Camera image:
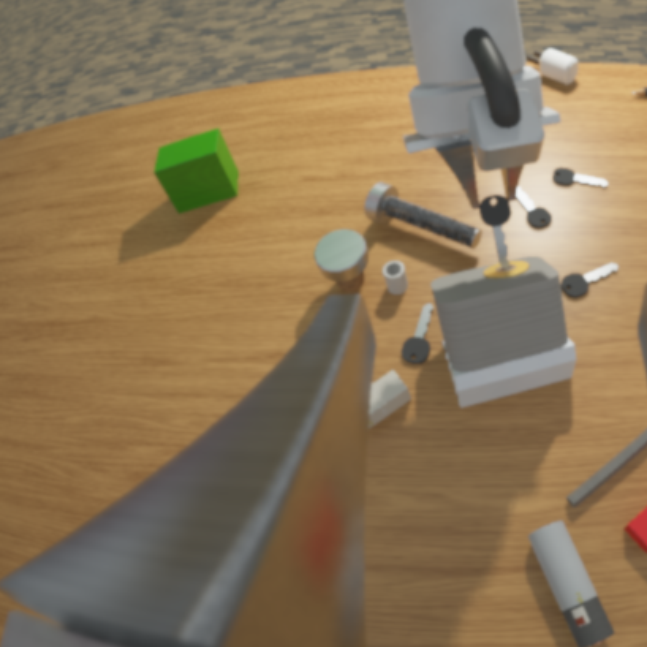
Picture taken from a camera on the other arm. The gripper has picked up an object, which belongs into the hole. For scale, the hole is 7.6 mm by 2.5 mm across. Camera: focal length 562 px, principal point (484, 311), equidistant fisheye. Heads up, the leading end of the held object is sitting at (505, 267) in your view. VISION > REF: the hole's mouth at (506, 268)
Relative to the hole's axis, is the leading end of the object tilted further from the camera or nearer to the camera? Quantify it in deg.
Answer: Further, 0.1°
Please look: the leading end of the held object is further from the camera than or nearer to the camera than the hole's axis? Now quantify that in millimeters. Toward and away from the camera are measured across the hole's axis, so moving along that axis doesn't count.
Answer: Unclear from this view: probably between 8.0 mm nearer and 6.0 mm further. A closer look or another angle would help.
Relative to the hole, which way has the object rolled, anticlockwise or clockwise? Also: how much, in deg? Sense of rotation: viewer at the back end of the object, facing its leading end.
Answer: Can't tell exactly from this view: somewhere between 25.0° clockwise and 39.0° anticlockwise. A closer look or another angle would help.
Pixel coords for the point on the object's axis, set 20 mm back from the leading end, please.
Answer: (500, 236)
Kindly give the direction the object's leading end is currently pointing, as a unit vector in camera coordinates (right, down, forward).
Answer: [0.19, 0.91, 0.36]
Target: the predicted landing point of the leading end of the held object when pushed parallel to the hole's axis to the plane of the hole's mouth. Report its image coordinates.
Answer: (506, 268)
